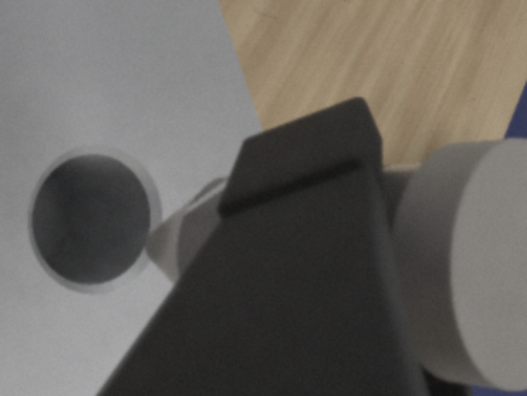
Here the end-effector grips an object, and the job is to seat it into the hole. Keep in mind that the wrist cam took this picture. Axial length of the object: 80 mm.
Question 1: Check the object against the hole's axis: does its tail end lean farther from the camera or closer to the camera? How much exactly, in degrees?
0°
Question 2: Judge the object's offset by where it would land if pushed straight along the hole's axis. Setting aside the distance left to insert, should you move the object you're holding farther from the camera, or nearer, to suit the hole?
Nearer
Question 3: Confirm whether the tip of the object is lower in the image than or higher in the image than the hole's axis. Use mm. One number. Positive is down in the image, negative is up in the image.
5.2
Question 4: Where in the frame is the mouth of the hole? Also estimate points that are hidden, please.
[99, 219]
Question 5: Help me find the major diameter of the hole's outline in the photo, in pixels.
132 px
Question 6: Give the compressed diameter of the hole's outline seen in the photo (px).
118 px
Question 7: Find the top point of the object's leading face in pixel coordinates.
[160, 228]
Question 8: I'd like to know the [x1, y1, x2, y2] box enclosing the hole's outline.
[36, 153, 155, 284]
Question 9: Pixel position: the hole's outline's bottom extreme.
[97, 285]
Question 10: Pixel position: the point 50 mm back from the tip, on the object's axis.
[352, 254]
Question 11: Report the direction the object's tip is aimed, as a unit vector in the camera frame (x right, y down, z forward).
[-0.75, 0.04, 0.66]
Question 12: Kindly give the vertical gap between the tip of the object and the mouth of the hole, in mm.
20.6 mm
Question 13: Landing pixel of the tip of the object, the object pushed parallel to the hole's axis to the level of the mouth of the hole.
[101, 244]
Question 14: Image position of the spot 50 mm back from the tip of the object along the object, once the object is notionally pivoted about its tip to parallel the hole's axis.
[353, 250]
